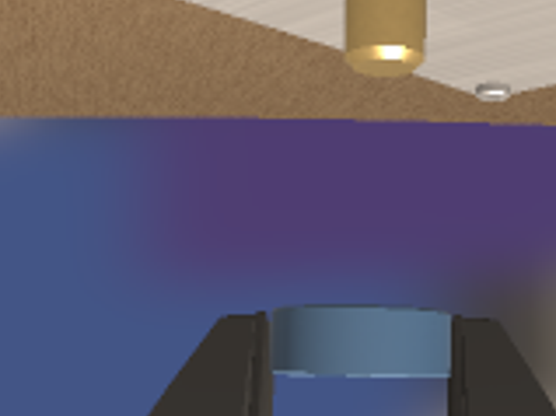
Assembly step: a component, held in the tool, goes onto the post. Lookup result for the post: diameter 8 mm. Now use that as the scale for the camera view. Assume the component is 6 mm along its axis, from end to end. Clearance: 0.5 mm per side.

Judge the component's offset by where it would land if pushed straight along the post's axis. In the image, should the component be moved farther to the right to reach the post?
Yes
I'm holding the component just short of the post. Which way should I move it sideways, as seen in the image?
Right.
